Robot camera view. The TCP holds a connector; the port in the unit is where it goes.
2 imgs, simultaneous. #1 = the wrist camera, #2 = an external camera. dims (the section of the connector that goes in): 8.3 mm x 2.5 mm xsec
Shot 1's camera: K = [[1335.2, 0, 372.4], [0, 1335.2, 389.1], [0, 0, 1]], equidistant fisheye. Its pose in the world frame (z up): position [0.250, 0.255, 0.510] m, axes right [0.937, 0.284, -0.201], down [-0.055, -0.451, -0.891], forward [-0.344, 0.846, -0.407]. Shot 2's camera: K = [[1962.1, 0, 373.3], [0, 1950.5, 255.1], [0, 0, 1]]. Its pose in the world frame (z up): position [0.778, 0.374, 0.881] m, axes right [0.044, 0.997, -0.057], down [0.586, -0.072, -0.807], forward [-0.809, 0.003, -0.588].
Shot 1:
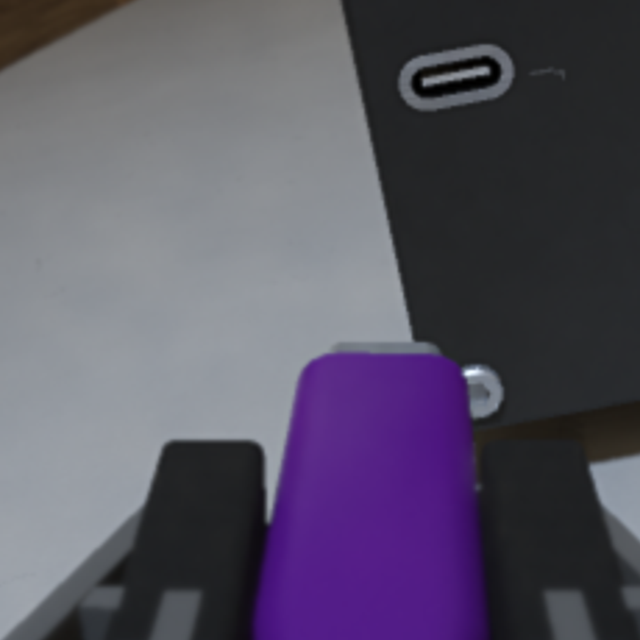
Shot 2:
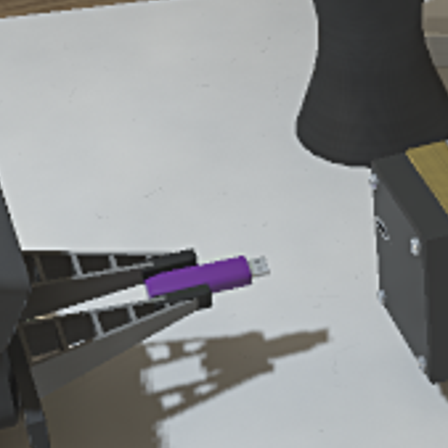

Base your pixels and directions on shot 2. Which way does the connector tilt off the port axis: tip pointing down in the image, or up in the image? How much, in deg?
down, 1°

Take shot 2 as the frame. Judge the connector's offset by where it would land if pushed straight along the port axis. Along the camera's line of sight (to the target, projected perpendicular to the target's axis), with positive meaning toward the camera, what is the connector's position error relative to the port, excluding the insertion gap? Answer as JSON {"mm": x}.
{"mm": -14.2}

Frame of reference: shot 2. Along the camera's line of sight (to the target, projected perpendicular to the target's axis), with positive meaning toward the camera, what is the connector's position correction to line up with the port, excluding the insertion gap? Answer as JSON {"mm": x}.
{"mm": 14.2}

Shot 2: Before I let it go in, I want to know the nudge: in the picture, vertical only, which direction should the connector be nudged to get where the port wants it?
Up

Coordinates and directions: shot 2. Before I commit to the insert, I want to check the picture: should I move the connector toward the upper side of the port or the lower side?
Move it toward the upper side in the picture.

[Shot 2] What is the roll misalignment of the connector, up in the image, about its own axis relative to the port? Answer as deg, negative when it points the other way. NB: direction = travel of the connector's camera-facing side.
-12

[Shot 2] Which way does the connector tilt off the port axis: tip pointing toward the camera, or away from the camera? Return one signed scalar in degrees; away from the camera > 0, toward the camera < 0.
-1

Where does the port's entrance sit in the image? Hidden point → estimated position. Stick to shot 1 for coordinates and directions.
[456, 77]

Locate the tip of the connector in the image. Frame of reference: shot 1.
[384, 357]

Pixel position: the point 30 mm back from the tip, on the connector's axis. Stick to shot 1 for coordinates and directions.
[372, 579]

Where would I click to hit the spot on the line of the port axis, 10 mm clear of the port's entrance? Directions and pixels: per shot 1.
[462, 98]

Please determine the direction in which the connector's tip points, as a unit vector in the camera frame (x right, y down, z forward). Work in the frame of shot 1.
[0.03, -0.41, 0.91]

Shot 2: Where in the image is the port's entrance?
[382, 228]

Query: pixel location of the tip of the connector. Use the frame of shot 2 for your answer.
[267, 265]

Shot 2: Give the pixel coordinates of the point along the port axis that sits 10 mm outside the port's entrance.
[355, 235]

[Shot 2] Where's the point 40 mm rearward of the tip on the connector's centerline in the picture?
[157, 290]

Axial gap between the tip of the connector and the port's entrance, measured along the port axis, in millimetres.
40.4 mm

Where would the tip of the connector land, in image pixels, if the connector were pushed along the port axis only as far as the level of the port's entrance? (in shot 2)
[375, 238]

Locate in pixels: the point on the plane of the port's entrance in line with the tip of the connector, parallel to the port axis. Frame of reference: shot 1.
[381, 199]

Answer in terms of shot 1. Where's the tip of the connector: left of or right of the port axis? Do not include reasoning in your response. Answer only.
left

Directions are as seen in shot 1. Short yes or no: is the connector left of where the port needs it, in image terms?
Yes
